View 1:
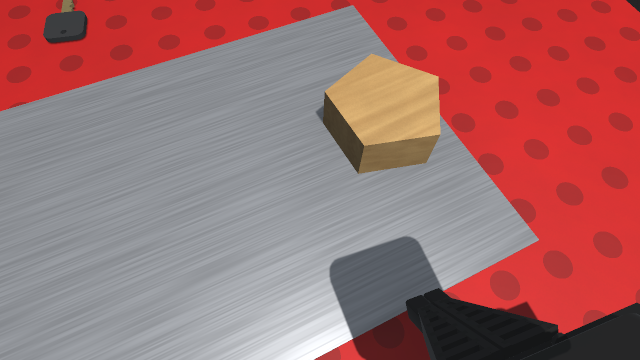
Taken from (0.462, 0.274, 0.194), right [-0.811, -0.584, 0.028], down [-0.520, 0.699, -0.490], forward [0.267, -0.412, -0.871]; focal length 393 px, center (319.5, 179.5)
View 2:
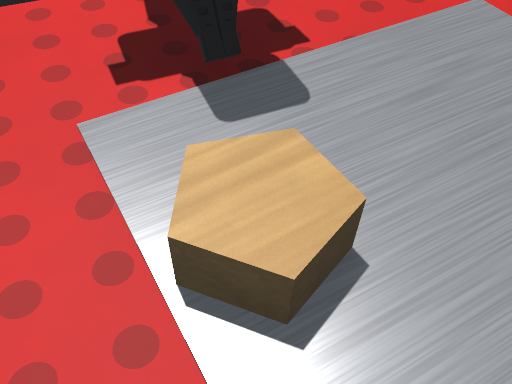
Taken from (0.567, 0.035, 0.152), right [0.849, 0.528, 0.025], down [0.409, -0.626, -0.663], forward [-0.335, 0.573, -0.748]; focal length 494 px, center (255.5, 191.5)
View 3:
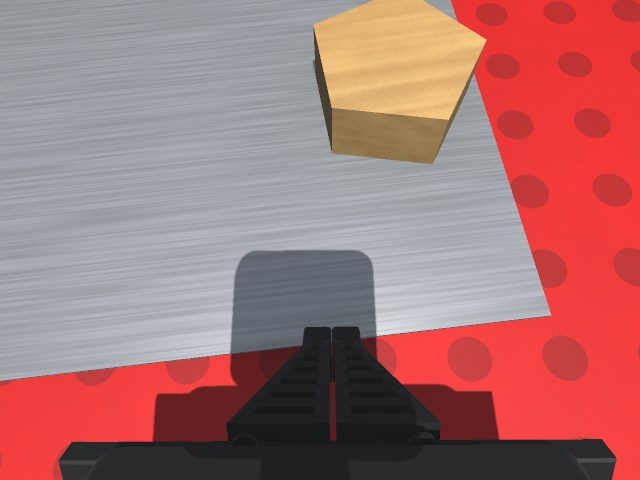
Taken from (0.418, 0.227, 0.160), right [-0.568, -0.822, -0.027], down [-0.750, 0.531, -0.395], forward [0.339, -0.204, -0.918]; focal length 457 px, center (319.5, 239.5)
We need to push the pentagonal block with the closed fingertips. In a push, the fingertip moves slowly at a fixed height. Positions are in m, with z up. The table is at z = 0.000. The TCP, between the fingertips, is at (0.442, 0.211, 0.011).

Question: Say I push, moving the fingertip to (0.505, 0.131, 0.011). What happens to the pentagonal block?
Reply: It slides, and turns counterclockwise by about 10° (seen from above).

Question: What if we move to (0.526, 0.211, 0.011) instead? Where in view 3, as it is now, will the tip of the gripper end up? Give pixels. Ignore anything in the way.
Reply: (205, 161)
